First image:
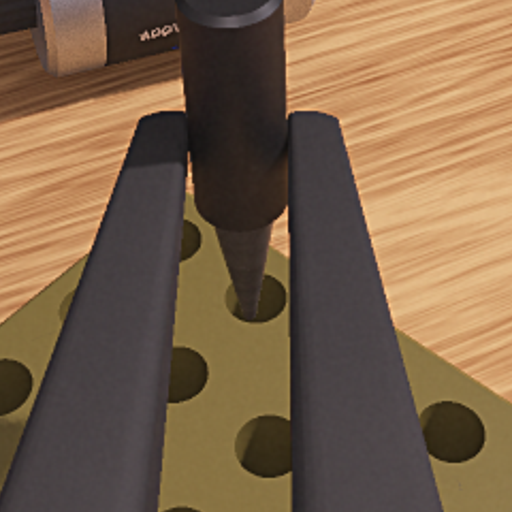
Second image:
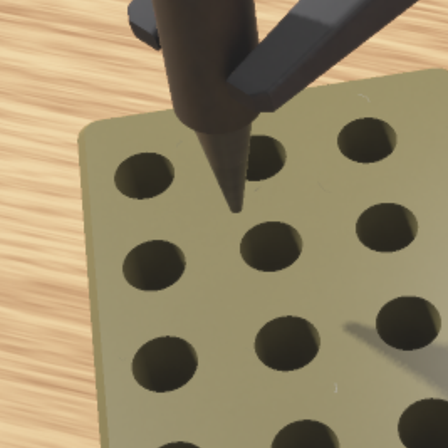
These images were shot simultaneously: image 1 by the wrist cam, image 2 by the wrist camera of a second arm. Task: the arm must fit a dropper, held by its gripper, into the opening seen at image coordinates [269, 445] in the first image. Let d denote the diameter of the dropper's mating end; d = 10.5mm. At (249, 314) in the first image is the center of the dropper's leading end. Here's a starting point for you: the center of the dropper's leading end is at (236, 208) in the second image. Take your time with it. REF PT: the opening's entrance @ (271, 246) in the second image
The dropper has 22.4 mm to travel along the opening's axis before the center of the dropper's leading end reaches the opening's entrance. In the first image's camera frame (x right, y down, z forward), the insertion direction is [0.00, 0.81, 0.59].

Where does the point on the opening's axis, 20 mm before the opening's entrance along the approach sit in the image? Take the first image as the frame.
(268, 370)
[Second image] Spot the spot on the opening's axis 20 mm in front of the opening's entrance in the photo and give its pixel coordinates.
(259, 176)
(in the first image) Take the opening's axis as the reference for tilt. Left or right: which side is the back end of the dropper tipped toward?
Left
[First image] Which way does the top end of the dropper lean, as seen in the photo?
Left
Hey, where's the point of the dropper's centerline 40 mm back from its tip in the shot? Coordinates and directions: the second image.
(209, 38)
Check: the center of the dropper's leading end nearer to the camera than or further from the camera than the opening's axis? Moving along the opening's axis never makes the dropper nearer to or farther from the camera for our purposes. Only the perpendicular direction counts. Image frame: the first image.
further
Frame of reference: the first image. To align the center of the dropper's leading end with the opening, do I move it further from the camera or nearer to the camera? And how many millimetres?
nearer, 8.8 mm
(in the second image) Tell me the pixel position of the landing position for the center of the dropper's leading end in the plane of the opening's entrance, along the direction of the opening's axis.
(250, 286)
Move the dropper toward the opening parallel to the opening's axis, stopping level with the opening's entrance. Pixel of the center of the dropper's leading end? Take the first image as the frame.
(251, 398)
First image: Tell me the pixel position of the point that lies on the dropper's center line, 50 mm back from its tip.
(234, 78)
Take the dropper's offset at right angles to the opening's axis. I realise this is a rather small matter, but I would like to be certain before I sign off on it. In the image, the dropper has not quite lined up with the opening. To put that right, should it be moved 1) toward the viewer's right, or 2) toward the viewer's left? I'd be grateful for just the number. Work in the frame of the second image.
1
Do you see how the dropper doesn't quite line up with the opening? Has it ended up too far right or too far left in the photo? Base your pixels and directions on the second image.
It's ended up too far left.
